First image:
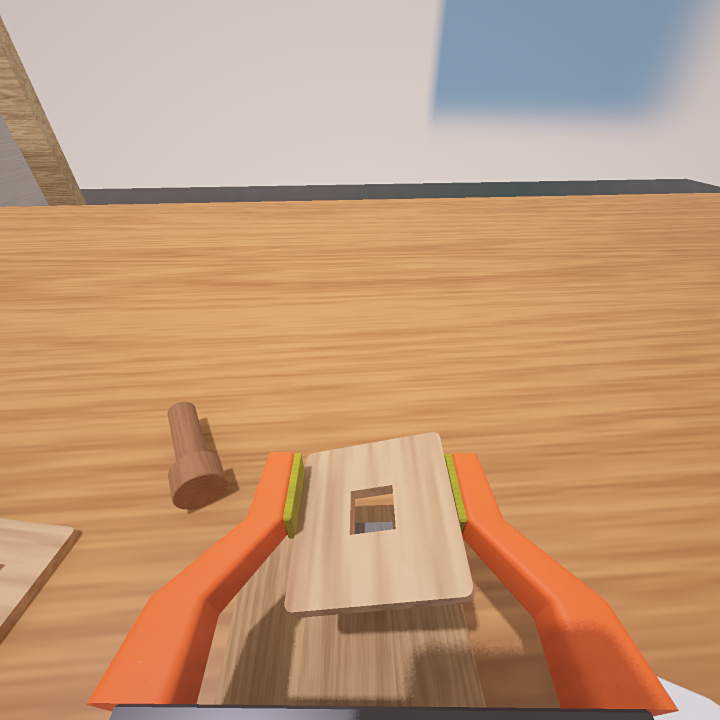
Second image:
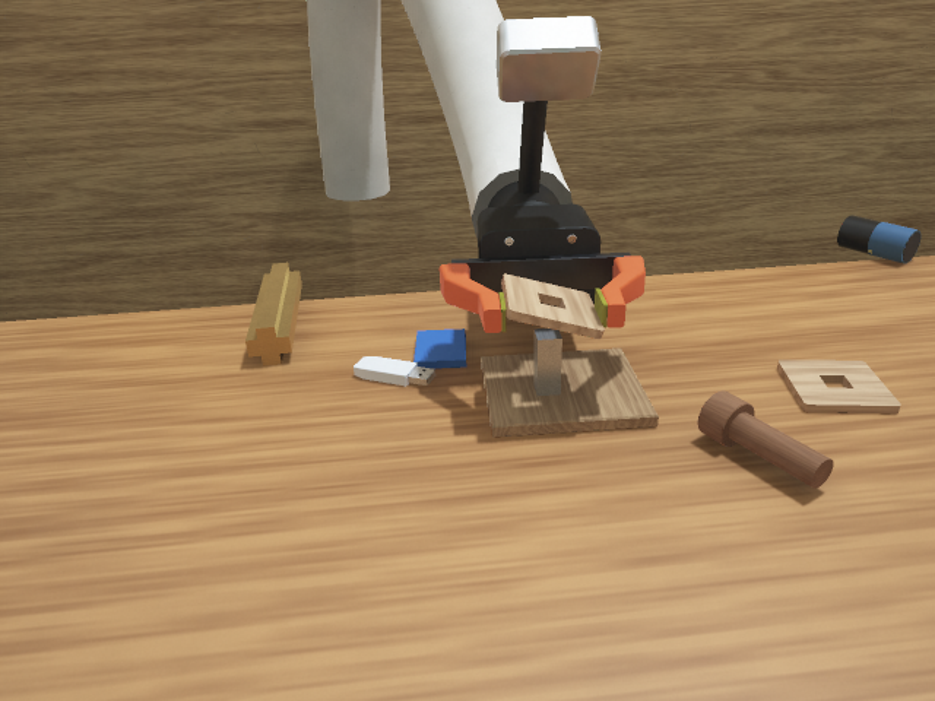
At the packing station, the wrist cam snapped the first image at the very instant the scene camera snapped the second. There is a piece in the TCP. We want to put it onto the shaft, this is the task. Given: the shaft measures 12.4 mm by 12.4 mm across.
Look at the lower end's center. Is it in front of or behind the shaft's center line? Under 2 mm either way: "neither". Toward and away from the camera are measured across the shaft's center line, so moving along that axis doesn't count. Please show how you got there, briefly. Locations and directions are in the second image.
The second image: lower end at (548, 309), shaft at (548, 333)
The first image: lower end at (376, 516), shaft at (375, 541)
Let g be the gap along the axis, d the offset away from the second image's camera, and s the offset to the right in the second image
s ≈ 0.2 mm
In the second image it looks 12.1 mm out along the axis: 0.89 g + 0.45 d = 12.1
In the first image it looks 6.5 mm out along the axis: 0.41 g - 0.91 d + 0.03 s = 6.5
Solving: g = 14.0 mm, d = -0.8 mm
Answer: neither
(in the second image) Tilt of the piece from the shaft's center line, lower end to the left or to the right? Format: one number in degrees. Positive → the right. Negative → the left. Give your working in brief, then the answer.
Lower end at (548, 309)
10 mm back along its center line: (554, 291)
If it were straight, that would be at (549, 290)
The difference has a component of 5.6 px to the right
At about 2.05 px/mm, that's 5.6 / 2.05 = 2.7 mm
Its top leans asin(2.7 / 10) = 16° that way, so its lower end points to the left
Answer: -16
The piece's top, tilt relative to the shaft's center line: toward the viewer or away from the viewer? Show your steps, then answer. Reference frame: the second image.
If it were straight, the piece would be seen about 65° from end-on
It's seen about 69° from end-on
Its top leans 69 - 65 = 4° away from the viewer, so its lower end points toward the viewer
Answer: Away
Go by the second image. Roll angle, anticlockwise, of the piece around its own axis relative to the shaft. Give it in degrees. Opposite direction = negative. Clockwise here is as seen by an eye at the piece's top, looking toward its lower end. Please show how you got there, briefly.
Across its lower end, its midline runs from (503, 299) to (593, 319)
Matched to the shaft, that would run from (503, 300) to (592, 318)
So it's rolled about 2° clockwise
Answer: -2
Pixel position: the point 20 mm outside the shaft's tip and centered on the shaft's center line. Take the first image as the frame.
(377, 508)
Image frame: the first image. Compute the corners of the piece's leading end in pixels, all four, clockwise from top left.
(311, 462), (440, 439), (477, 602), (290, 618)
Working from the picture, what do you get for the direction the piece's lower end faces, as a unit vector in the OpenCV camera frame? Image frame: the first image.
[0.28, 0.75, 0.59]
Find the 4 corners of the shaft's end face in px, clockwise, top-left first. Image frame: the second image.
(534, 329), (558, 327), (562, 338), (537, 340)
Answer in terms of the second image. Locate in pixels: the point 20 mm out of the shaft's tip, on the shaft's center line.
(548, 297)
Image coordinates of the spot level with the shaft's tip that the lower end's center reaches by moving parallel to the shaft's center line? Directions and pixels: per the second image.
(548, 334)
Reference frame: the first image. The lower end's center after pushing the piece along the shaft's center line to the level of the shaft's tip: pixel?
(374, 538)
